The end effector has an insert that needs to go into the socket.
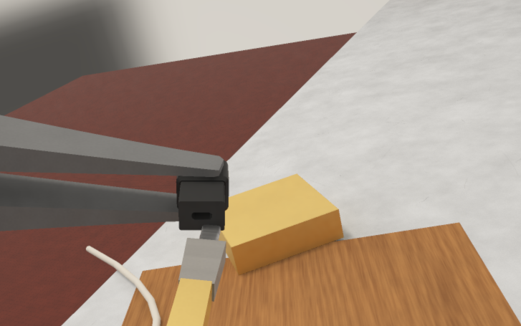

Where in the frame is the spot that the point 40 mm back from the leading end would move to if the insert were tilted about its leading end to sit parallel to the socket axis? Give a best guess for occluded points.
x=211, y=316

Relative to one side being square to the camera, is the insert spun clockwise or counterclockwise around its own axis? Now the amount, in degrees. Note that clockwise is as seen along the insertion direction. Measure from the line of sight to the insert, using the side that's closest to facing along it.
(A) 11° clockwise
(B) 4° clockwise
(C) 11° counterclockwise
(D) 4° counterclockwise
C

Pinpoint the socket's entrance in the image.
x=201, y=216

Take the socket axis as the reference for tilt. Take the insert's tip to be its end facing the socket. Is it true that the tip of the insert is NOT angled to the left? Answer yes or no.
yes

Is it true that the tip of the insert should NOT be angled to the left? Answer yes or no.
no

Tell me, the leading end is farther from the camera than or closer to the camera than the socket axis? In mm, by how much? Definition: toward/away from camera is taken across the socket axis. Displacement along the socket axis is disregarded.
Farther, 4 mm

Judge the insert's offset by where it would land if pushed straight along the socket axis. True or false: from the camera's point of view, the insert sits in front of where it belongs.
False

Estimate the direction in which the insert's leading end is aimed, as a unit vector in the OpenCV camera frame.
[0.16, -0.46, 0.87]

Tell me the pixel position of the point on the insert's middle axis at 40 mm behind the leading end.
x=190, y=315

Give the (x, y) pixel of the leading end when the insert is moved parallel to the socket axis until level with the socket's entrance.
x=211, y=226

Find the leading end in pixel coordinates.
x=211, y=227

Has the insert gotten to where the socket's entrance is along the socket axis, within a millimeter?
Yes
